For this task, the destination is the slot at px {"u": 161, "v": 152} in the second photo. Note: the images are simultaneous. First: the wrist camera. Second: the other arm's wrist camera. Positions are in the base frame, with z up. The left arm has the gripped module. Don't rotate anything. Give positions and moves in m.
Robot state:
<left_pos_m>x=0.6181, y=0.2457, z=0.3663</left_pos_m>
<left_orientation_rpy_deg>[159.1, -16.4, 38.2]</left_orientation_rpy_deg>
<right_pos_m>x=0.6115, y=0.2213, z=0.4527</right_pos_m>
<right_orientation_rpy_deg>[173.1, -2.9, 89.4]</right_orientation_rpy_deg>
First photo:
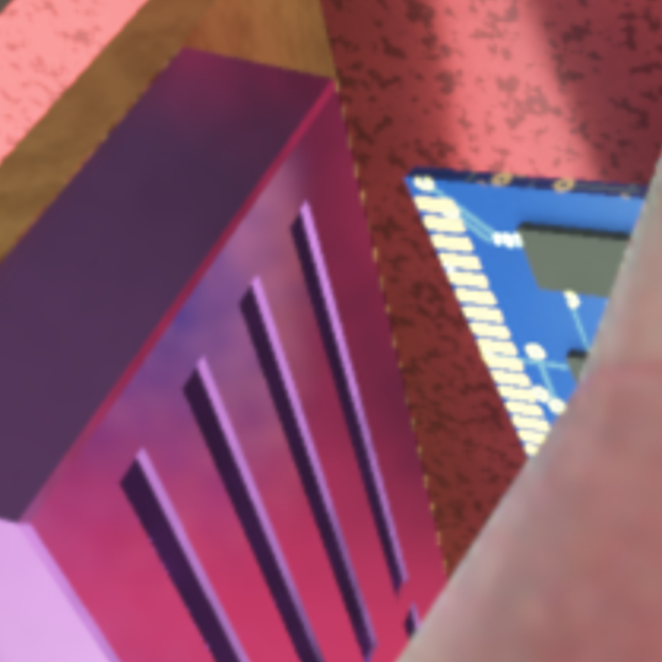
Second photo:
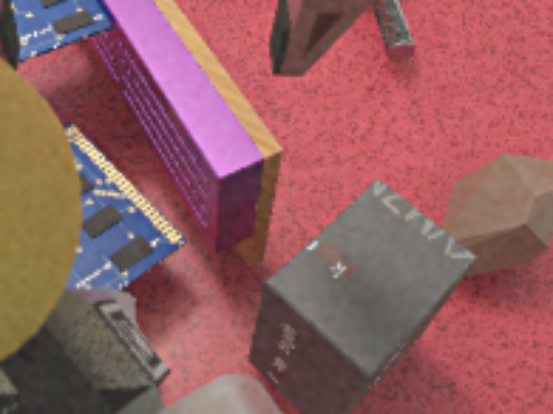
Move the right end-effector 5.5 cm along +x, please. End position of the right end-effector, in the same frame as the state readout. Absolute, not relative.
x=0.6665, y=0.2213, z=0.4527
